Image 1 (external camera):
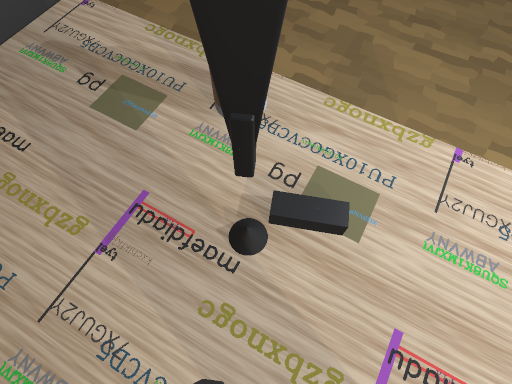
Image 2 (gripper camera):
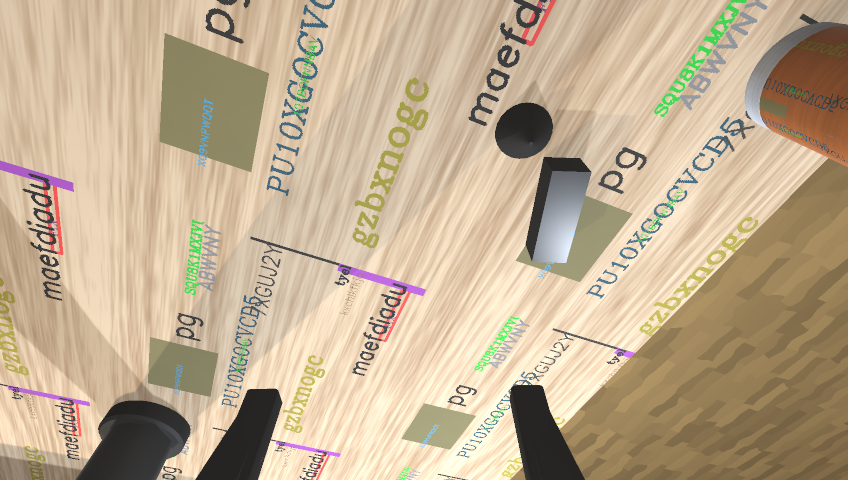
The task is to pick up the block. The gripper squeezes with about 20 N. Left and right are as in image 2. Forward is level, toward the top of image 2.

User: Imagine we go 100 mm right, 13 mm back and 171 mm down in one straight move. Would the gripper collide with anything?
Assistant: No
